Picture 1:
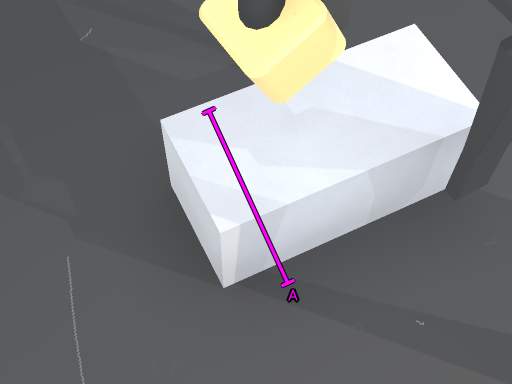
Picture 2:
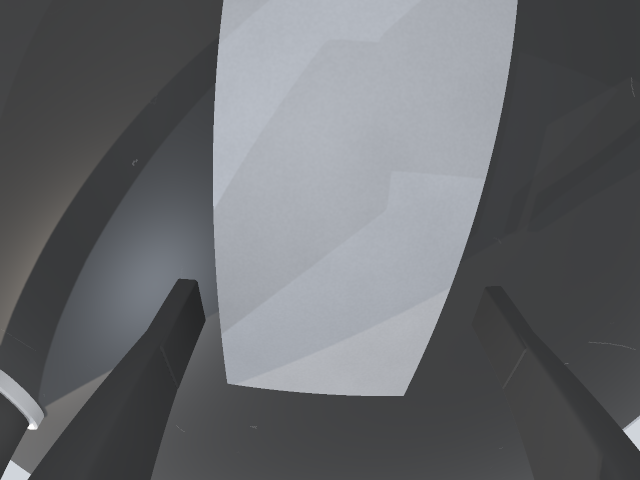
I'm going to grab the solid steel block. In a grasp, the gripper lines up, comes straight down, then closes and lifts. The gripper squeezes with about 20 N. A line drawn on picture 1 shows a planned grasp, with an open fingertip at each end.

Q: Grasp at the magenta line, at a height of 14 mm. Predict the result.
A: It swings in the fingers, since they grip too far from its center of mass.

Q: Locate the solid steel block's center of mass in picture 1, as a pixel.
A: (321, 153)
